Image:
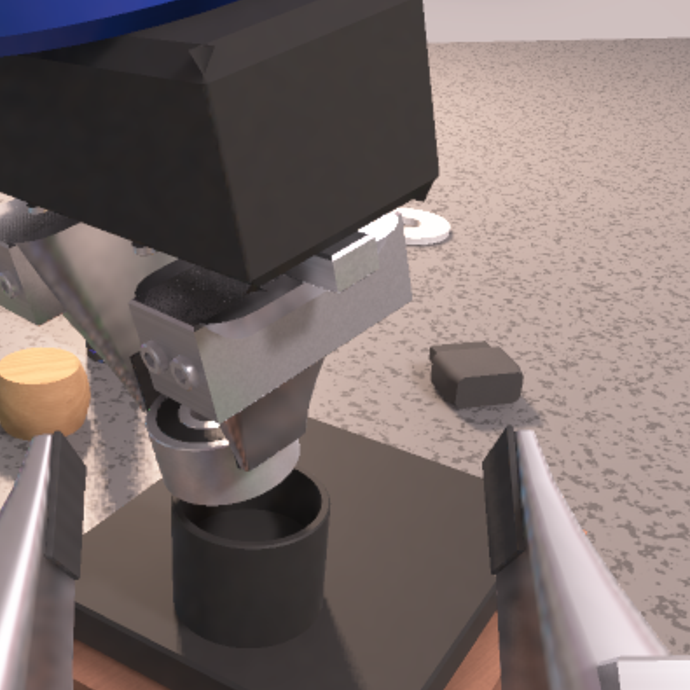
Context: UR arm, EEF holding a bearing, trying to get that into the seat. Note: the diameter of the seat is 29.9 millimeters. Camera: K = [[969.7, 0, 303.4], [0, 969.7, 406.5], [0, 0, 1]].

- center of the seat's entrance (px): (251, 497)
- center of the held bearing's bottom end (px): (230, 459)
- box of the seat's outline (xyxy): [179, 459, 321, 541]
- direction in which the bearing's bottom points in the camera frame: [0.17, 0.82, 0.55]
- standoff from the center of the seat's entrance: 8 mm
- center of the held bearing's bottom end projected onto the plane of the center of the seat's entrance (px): (230, 492)
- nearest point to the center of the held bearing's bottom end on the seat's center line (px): (252, 464)
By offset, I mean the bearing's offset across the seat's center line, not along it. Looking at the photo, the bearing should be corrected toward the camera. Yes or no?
Yes
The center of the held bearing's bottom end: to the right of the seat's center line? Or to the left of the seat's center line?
left
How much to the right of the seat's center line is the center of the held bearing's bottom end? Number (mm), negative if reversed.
-4
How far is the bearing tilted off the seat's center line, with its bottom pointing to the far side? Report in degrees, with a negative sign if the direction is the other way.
+4
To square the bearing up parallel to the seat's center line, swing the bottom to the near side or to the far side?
near side
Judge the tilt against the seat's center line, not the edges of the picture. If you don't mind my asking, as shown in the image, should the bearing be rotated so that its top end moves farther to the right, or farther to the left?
Its top end should move 13° farther to the right.
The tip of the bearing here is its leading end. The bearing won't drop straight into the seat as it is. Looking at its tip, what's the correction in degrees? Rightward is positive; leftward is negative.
-13°
